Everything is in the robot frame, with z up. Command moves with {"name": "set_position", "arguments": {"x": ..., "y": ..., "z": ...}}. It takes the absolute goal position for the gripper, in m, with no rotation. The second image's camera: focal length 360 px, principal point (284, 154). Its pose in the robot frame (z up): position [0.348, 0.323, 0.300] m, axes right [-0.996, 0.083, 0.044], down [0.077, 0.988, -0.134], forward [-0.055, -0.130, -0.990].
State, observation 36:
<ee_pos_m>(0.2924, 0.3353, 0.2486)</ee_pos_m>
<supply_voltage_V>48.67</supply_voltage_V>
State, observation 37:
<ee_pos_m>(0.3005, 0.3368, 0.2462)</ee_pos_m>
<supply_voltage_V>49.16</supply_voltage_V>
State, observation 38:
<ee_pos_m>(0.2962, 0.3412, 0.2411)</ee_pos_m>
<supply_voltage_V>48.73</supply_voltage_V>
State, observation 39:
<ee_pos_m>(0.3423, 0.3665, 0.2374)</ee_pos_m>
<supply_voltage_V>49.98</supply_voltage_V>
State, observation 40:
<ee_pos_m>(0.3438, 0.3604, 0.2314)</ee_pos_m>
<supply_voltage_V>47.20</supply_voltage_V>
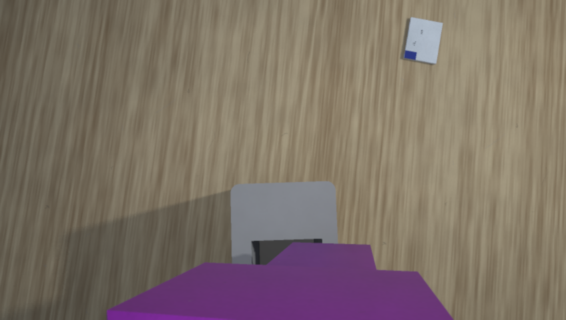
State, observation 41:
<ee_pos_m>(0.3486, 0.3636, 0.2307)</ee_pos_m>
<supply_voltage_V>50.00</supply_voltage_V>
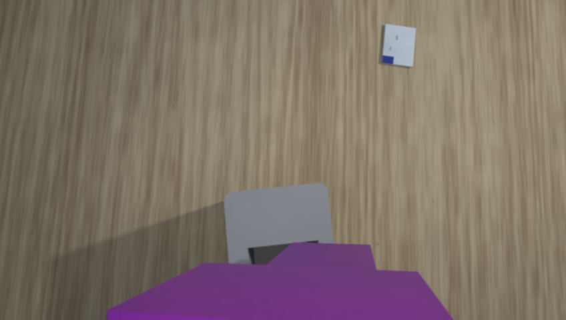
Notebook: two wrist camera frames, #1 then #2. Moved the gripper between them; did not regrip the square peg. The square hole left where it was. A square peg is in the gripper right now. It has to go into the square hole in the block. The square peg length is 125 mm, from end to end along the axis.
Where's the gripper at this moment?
(0.3486, 0.3636, 0.2307)

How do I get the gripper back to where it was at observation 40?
{"name": "set_position", "arguments": {"x": 0.3438, "y": 0.3604, "z": 0.2314}}

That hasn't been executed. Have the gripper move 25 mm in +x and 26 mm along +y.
{"name": "set_position", "arguments": {"x": 0.3736, "y": 0.3896, "z": 0.2307}}
